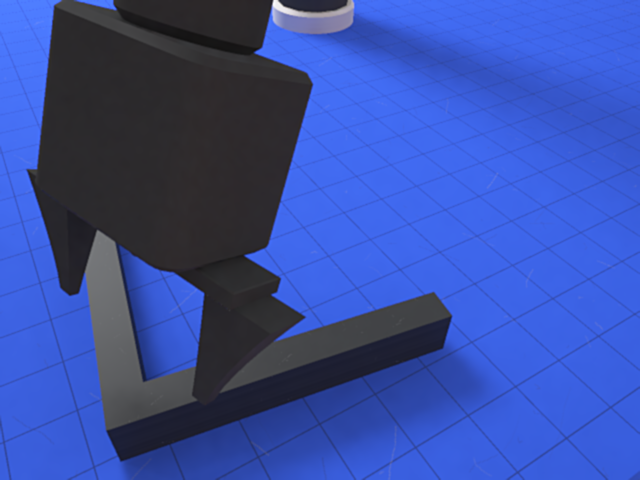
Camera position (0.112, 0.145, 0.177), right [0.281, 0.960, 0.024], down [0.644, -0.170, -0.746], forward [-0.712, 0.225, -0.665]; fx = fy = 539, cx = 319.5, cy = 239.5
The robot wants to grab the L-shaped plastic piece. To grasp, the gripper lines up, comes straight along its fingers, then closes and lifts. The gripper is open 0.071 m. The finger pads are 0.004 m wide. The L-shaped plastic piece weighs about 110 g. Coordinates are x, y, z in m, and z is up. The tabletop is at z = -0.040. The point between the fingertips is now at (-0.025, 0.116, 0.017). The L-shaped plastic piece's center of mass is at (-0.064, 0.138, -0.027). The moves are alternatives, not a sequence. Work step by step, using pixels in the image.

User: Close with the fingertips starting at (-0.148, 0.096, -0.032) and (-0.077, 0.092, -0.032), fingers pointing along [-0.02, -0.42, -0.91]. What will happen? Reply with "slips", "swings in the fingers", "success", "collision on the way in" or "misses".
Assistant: Open fingertips: (105, 235) and (96, 329)
Their height above the table: 0.008 m
Way in: a finger hits the L-shaped plastic piece at (108, 311).
Answer: collision on the way in

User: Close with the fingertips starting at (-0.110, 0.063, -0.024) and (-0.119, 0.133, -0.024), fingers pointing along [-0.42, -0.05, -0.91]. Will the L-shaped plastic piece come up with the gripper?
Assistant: Open fingertips: (33, 283) and (173, 247)
Their height above the table: 0.016 m
Way in: clear.
The fingers overlap it by 0.012 m from their tips.
Width at the pads: 0.015 m
Once gripped, the pads press on it head-on.
Weight: about 110 g
Center of mass: (195, 325)
The pads can hold that.
Answer: Yes.

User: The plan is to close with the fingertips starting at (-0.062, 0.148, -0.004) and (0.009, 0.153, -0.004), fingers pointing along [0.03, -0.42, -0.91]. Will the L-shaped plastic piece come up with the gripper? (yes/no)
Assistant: Open fingertips: (209, 291) and (251, 427)
Their height above the table: 0.036 m
Way in: clear.
Between the pads: nothing. They close 0.011 m short of it.
Answer: no

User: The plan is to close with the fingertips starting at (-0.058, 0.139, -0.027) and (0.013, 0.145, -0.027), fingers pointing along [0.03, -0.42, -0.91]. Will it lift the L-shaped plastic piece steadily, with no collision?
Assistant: Open fingertips: (198, 333) and (235, 472)
Their height above the table: 0.013 m
Way in: clear.
The fingers overlap it by 0.015 m from their tips.
Width at the pads: 0.016 m
Once gripped, the pads press on it head-on.
Weight: about 110 g
Center of mass: (195, 325)
The pads can hold that.
Answer: Yes

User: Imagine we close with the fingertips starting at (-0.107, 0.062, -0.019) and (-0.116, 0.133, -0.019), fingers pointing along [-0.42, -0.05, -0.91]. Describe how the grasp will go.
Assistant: Open fingertips: (28, 279) and (171, 243)
Their height above the table: 0.021 m
Way in: clear.
The fingers overlap it by 0.005 m from their tips.
Width at the pads: 0.015 m
Once gripped, the pads press on it head-on.
Weight: about 110 g
Center of mass: (195, 325)
The pads can hold that.
Answer: It's held firmly, and lifts cleanly.

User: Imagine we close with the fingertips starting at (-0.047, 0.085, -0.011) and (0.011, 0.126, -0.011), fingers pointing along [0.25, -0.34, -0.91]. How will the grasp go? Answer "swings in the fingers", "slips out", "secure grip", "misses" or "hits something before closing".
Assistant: Open fingertips: (65, 356) and (179, 460)
Their height above the table: 0.029 m
Way in: clear.
Between the pads: nothing. They close 0.004 m short of it.
Answer: misses
